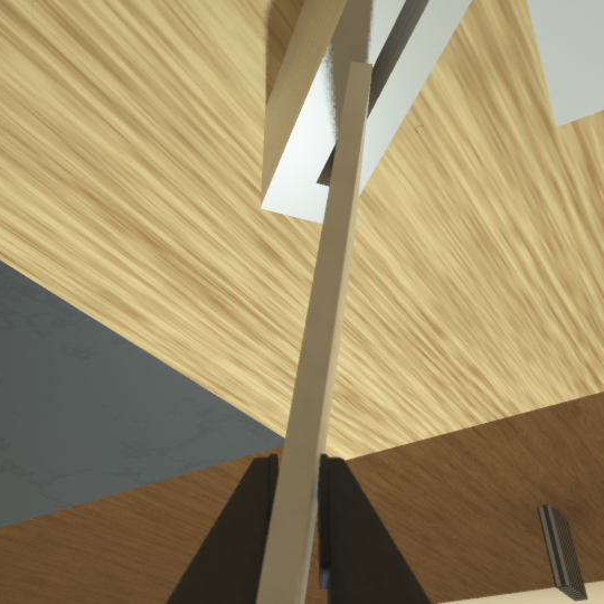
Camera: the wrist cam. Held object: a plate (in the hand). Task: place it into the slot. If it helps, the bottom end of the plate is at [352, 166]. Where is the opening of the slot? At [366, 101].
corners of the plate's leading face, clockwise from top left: [351, 61], [372, 63], [353, 243], [337, 241]
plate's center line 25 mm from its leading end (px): [339, 253]
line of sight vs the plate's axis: 44°
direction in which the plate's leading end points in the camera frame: [0.15, -0.82, 0.55]
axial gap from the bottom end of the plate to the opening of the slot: 14.2 mm
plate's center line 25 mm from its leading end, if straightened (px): [358, 249]
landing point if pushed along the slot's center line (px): [349, 126]
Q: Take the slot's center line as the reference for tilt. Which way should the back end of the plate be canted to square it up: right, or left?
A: It should be canted right.
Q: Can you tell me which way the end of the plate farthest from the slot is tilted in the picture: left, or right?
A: Left
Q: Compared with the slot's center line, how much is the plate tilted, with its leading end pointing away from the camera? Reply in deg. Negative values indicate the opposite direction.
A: -2
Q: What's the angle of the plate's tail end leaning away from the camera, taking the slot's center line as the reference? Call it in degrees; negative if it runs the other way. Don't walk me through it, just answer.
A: +2
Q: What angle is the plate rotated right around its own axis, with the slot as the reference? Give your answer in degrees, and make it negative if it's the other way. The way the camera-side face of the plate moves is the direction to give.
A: -19
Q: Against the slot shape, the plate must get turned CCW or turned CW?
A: CW
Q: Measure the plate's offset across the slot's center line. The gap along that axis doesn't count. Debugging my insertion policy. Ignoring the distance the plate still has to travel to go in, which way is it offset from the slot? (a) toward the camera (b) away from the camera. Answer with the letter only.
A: b
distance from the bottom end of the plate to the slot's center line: 7.9 mm
